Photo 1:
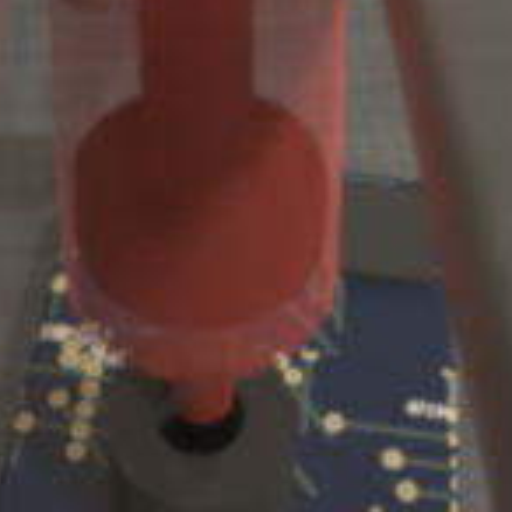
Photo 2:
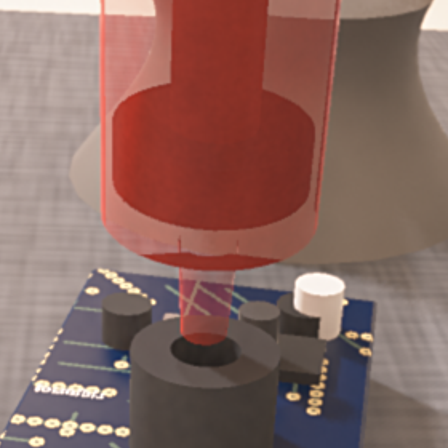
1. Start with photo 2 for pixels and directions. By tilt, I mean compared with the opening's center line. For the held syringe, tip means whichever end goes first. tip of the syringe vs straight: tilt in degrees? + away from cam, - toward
+6°

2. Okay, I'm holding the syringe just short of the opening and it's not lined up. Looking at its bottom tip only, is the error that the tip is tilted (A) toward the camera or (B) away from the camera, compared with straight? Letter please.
B
